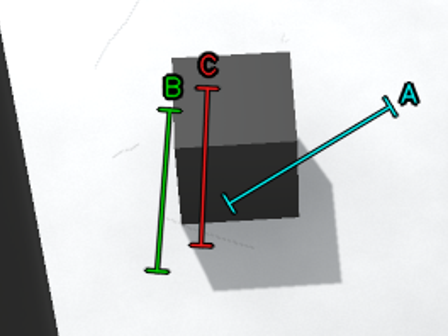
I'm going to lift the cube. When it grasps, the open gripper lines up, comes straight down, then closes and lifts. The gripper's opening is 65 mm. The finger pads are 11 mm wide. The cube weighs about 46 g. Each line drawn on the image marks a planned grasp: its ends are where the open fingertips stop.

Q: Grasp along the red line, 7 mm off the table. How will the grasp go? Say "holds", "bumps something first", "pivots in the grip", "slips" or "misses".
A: holds
